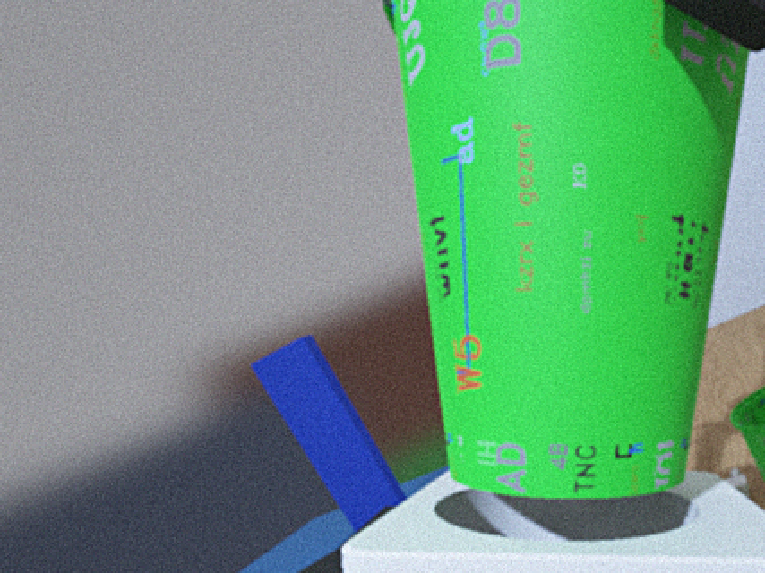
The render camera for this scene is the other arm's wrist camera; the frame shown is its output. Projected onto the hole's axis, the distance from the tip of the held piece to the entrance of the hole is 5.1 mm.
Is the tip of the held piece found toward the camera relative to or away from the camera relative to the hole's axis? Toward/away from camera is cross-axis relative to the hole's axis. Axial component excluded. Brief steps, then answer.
Tip at (568, 472), hole at (567, 503)
Gap along the axis ≈ 5.1 mm
Pushed straight in, it lands at (568, 496)
Its miss has a component of 6.7 px away from the camera
Scale that way ≈ 1.09 px/mm
Offset = 6.7 / 1.09 = 6.1 mm
So: away
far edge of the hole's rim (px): (568, 479)
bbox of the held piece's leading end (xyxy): [451, 456, 684, 498]
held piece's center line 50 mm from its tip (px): (572, 215)
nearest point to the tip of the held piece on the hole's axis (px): (568, 478)
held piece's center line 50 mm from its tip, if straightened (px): (572, 215)
